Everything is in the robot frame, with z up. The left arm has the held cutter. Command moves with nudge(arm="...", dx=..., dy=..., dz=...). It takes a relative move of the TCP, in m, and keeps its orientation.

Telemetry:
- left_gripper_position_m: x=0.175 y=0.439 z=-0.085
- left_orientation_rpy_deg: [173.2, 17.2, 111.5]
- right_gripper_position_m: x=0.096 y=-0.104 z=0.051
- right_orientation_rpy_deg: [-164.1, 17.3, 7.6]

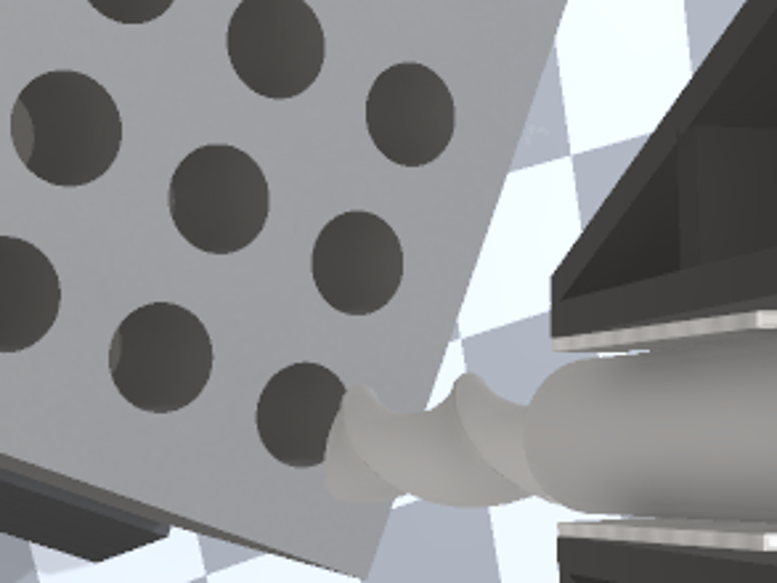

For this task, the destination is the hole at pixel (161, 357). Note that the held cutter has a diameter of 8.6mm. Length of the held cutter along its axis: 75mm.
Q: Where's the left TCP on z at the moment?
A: -0.085

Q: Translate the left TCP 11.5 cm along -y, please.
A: nudge(arm="left", dx=0.000, dy=-0.115, dz=0.000)
